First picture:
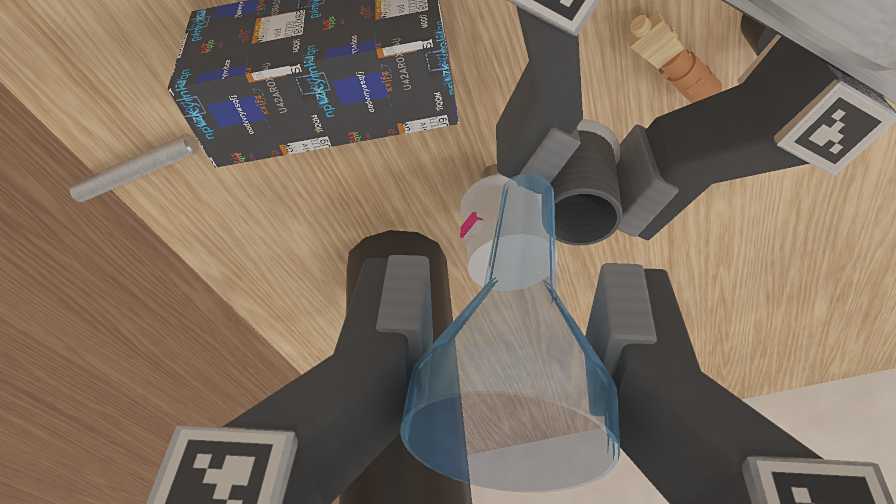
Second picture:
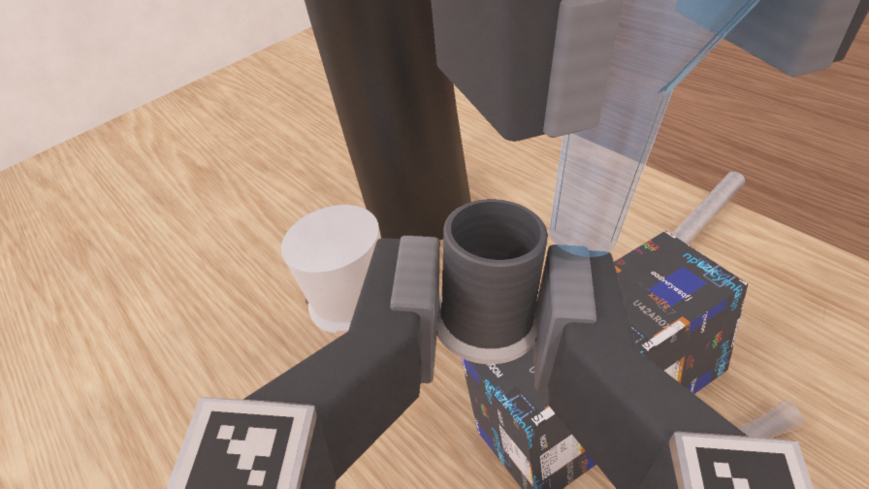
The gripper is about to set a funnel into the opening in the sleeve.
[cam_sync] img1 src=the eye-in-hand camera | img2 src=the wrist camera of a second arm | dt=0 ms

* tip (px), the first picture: (527, 193)
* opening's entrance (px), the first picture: (581, 219)
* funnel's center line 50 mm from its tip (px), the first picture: (512, 386)
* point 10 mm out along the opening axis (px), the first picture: (584, 250)
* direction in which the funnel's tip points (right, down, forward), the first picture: [0.13, -0.74, 0.66]
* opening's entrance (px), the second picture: (495, 229)
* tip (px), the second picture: (582, 235)
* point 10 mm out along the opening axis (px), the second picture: (500, 183)
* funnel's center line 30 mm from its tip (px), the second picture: (623, 74)
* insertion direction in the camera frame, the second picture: [-0.01, 0.75, 0.66]
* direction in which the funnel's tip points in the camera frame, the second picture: [-0.05, 0.77, 0.64]
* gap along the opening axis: 0.4 mm
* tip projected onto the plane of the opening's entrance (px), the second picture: (582, 237)
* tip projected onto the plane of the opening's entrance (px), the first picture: (527, 192)

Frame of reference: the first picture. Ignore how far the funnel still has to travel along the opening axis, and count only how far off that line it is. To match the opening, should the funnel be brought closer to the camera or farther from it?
Farther

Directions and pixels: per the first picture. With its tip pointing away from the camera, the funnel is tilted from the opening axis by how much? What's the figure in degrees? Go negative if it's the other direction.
-0.7

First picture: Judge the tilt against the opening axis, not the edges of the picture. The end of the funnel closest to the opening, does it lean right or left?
It leans right.

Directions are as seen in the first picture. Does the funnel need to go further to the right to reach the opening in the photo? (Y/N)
Y

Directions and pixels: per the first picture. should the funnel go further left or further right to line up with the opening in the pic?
further right
